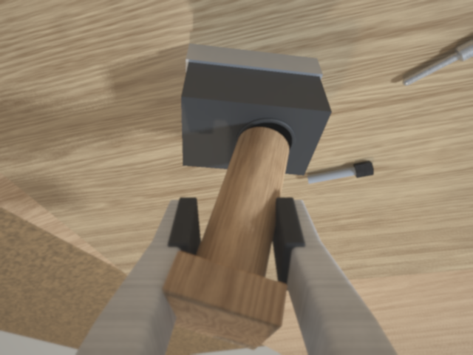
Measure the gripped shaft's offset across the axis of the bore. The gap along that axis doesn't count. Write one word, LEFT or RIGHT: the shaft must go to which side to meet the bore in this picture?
RIGHT
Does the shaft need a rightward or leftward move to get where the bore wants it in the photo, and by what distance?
Rightward, 1.1 mm
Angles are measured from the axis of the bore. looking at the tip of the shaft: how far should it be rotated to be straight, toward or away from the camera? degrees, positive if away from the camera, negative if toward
-2°
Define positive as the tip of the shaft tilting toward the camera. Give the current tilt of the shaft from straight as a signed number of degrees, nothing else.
-2
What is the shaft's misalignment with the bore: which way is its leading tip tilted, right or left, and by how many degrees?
Right, 14 degrees
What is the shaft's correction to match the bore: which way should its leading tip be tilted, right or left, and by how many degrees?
Left, 14 degrees
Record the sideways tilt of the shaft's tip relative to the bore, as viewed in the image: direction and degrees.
Right, 14°
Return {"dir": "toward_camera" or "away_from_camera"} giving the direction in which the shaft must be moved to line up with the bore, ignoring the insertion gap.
{"dir": "away_from_camera"}
